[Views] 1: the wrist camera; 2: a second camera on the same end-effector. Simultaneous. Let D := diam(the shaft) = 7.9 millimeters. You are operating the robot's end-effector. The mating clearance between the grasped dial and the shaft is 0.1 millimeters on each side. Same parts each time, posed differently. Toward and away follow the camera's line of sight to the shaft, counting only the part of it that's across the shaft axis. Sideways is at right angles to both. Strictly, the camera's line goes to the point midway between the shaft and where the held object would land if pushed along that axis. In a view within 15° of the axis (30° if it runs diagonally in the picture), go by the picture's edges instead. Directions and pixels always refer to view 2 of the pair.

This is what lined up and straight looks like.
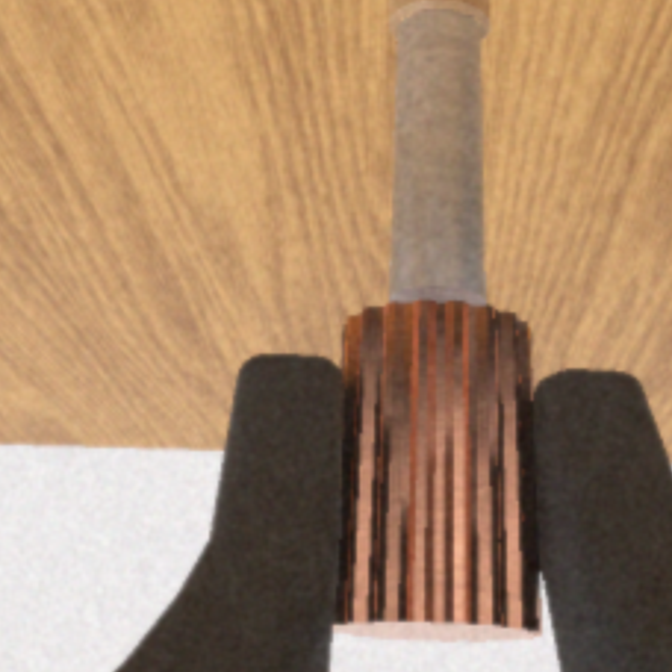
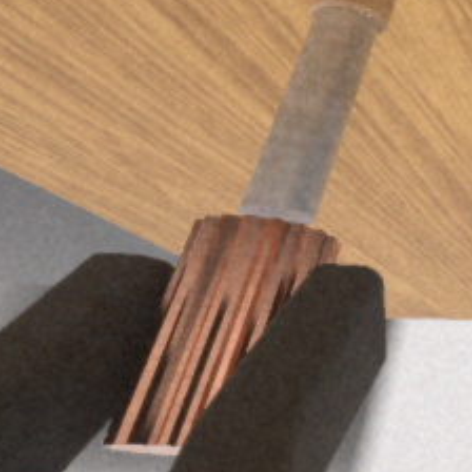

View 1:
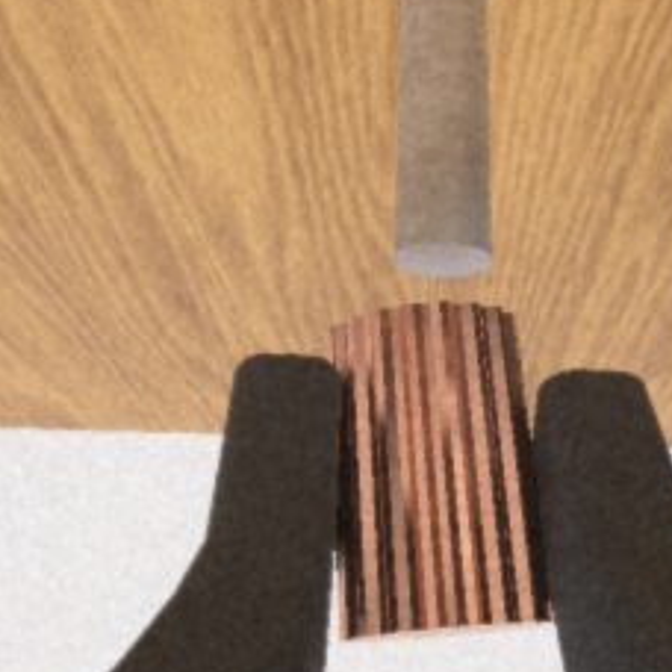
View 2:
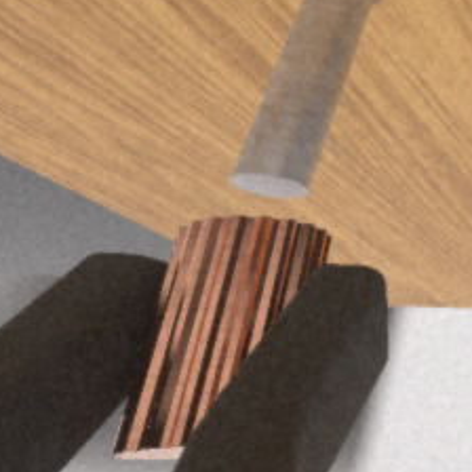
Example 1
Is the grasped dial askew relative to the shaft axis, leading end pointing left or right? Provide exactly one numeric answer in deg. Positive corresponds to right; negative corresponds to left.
-6
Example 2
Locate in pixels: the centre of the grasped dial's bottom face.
[257, 234]
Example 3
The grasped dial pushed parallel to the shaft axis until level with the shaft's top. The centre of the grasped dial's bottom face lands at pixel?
[271, 196]

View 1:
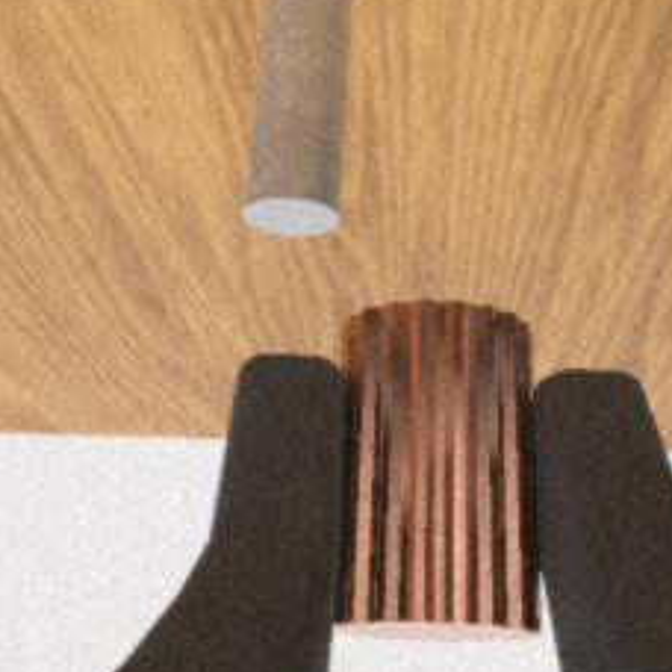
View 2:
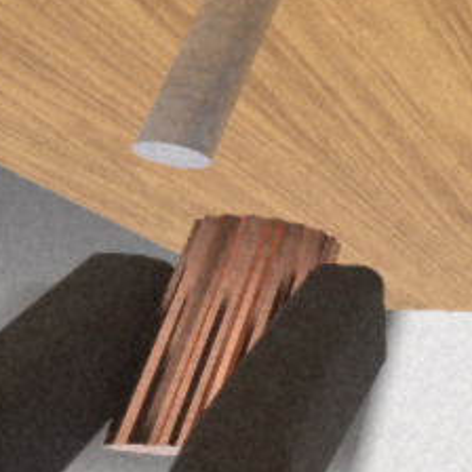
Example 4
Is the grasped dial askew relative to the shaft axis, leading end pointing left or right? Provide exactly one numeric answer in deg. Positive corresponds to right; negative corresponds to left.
0
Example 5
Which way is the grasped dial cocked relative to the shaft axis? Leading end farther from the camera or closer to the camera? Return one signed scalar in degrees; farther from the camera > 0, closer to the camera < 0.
0
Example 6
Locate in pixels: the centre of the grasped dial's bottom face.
[269, 235]
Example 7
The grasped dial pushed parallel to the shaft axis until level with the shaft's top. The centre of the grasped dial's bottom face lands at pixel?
[292, 171]

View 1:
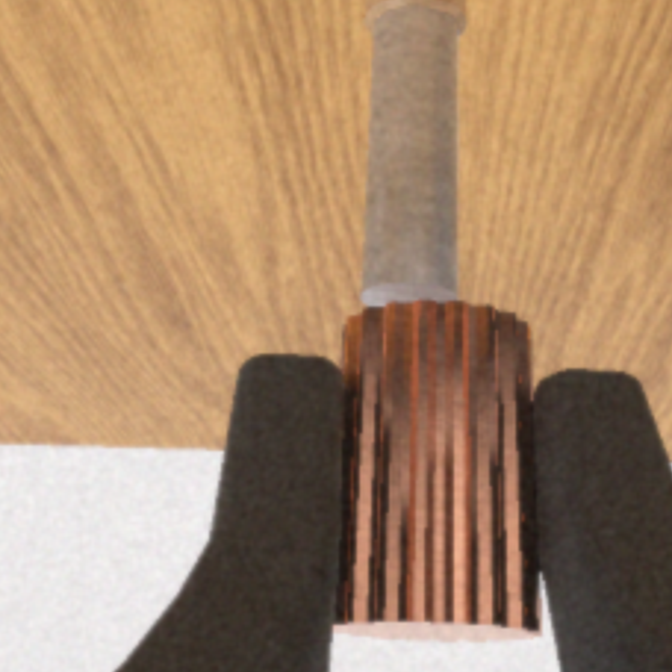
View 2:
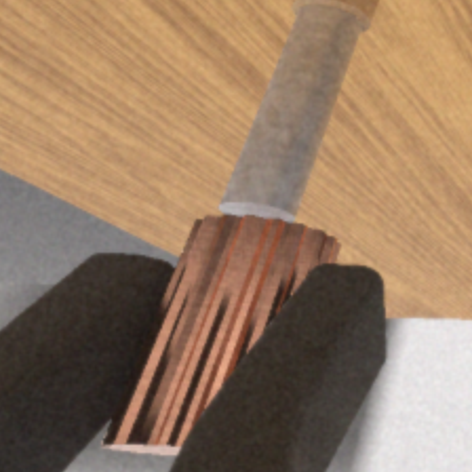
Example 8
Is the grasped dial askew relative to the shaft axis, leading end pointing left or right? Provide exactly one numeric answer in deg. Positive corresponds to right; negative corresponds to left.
0
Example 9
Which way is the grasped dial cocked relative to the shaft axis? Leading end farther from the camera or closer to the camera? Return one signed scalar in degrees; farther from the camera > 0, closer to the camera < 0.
0
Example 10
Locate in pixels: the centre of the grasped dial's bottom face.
[269, 235]
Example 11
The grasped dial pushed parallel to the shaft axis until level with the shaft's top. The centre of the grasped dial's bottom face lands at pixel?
[277, 214]

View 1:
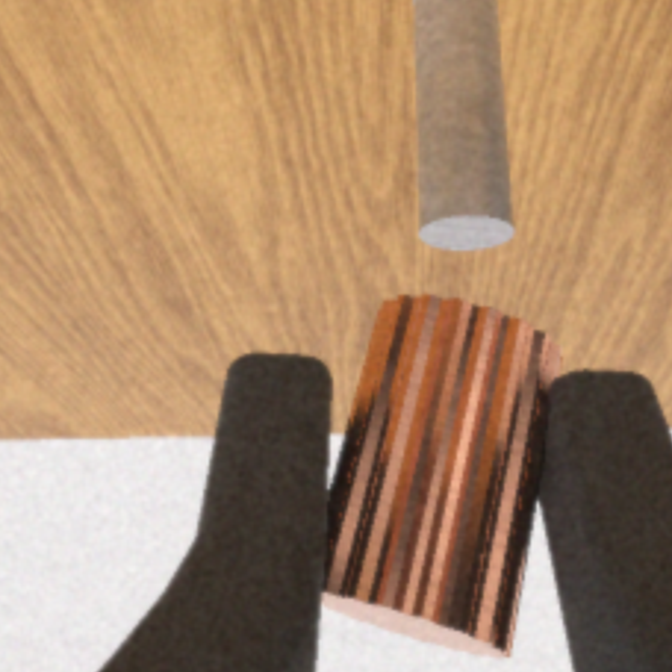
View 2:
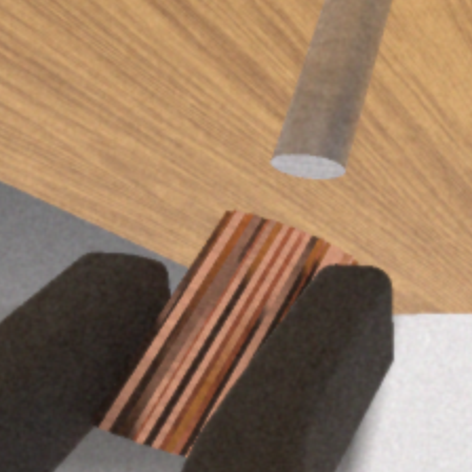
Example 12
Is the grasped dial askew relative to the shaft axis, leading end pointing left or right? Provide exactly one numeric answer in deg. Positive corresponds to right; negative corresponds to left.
14
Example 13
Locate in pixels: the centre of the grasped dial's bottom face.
[293, 238]
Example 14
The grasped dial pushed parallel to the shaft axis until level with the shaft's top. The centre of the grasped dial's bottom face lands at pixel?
[313, 171]
